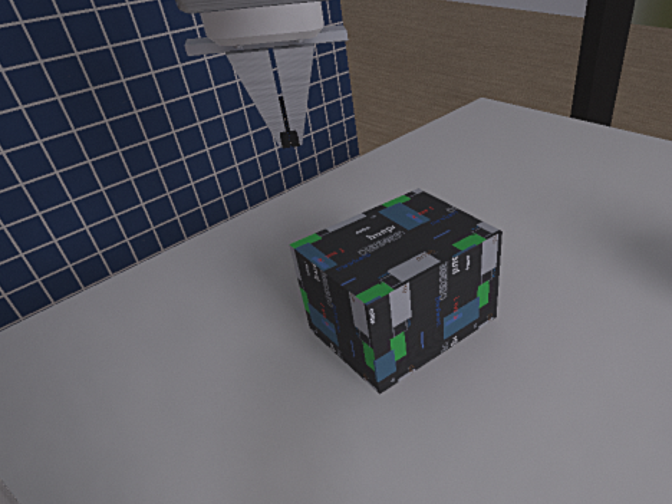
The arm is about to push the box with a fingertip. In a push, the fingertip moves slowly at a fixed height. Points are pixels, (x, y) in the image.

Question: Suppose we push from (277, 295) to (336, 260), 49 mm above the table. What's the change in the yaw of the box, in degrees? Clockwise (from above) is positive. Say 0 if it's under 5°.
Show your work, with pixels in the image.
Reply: In the image, it goes mostly right.
The center of mass is at (400, 283). Projected to the push's height, it's at (399, 267).
The push's line passes above the center of mass.
Pushing right, above the center of mass, turns it clockwise.
Answer: 25
